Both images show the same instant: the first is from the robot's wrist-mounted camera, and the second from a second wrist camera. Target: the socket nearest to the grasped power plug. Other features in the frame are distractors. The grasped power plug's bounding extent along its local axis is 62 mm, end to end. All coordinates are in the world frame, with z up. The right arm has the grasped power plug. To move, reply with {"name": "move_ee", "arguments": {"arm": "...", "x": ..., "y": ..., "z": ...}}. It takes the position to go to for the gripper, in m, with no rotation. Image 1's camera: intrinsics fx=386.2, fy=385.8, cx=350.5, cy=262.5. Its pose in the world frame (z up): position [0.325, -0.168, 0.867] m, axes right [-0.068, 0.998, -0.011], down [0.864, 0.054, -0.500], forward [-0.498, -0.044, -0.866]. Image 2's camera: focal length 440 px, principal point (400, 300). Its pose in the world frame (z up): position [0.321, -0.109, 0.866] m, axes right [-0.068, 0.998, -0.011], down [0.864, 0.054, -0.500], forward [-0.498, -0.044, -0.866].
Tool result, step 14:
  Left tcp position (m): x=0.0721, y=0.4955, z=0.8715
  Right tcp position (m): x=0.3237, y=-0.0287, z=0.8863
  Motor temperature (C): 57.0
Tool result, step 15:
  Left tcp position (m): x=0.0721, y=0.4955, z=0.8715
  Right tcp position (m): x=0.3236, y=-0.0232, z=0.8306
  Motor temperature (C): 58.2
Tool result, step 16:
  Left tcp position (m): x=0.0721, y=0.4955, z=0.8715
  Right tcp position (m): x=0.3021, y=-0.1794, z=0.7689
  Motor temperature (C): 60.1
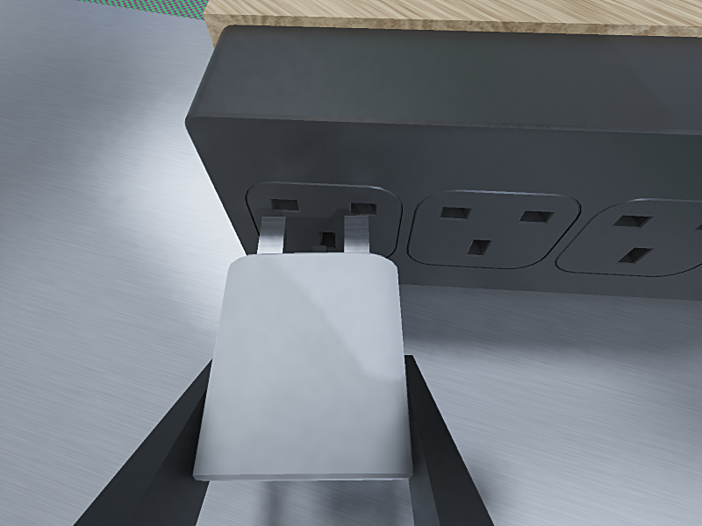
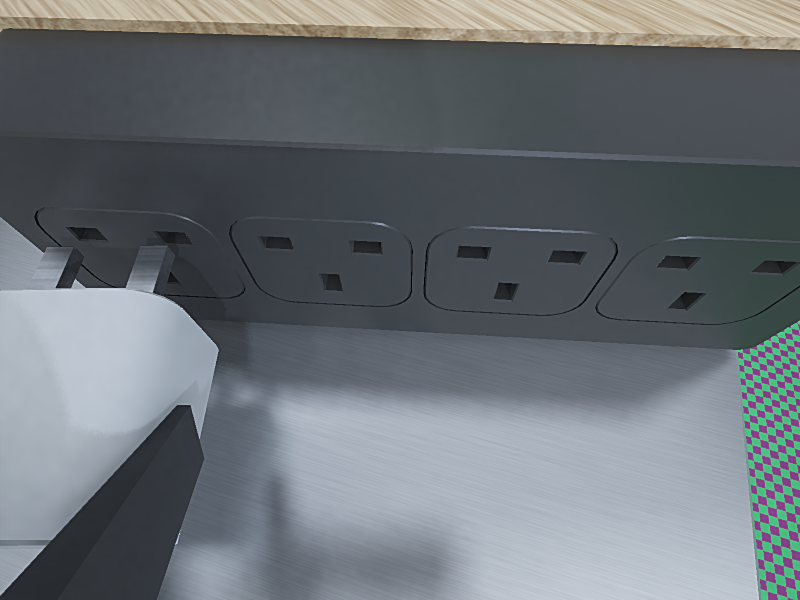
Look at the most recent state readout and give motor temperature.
60.1 C

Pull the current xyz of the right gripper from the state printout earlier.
x=0.3021, y=-0.1794, z=0.7689

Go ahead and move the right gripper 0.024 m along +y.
{"name": "move_ee", "arguments": {"arm": "right", "x": 0.3021, "y": -0.1554, "z": 0.7689}}
